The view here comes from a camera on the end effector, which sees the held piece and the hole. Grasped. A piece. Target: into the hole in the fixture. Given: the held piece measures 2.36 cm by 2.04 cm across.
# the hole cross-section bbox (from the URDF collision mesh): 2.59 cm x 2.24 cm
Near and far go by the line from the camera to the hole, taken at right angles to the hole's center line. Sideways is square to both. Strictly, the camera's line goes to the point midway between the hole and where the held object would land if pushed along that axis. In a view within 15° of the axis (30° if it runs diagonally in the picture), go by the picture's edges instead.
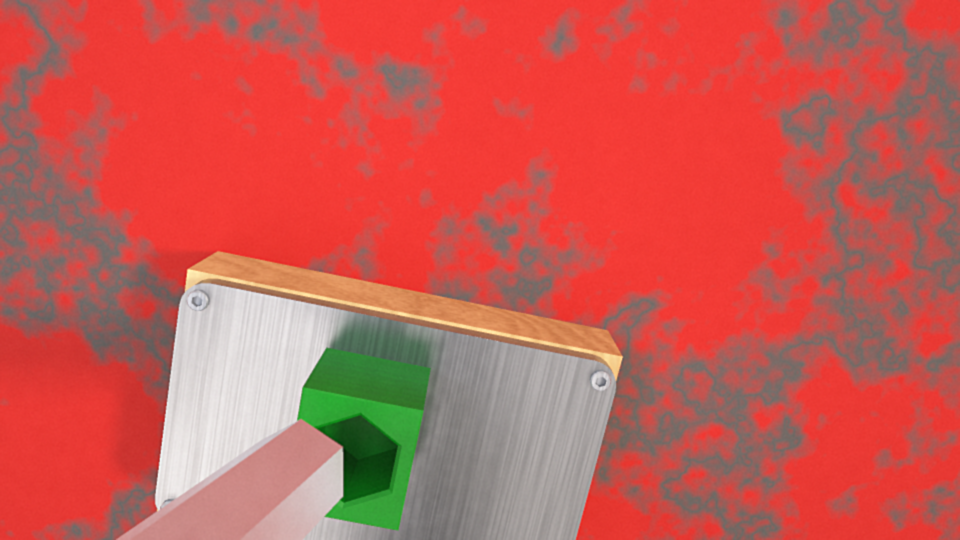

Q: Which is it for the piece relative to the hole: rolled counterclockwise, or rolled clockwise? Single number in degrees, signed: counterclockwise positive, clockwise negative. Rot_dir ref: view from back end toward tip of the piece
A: +12
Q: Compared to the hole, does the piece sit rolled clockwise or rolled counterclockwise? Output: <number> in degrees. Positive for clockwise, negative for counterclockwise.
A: -12
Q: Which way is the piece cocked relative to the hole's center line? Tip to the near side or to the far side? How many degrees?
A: Far side, 1°
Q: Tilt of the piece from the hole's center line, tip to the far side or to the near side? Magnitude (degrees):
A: Far side, 1°
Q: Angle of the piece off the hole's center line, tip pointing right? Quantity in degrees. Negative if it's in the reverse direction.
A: +13
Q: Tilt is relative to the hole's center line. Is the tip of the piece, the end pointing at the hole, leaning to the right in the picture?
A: Yes
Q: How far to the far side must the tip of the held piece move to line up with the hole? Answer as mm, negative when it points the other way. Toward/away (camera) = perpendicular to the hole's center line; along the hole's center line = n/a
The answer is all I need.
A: +5.0
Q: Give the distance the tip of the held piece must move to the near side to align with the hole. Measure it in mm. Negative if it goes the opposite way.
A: -5.0
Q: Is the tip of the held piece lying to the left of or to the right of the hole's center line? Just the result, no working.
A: Left
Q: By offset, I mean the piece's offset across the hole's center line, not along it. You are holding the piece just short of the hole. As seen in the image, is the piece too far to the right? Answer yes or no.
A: No
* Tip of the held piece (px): (301, 467)
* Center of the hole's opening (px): (351, 461)
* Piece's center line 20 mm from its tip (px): (260, 503)
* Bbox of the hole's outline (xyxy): [306, 418, 396, 503]
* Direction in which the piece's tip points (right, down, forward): [0.20, -0.11, 0.97]
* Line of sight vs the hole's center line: 29°
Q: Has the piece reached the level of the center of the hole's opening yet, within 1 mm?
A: No
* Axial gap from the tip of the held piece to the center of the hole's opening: 19.9 mm
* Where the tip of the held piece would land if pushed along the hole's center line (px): (319, 430)
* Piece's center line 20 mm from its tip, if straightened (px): (279, 514)
